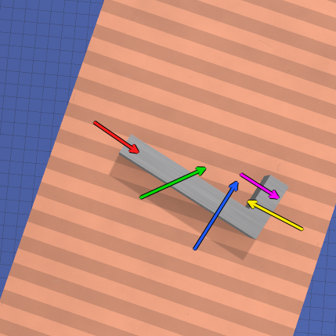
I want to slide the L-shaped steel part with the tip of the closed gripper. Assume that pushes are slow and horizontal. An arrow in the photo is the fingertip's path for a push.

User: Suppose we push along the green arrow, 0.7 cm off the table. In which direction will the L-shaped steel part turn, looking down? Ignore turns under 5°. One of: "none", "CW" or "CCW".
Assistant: CW
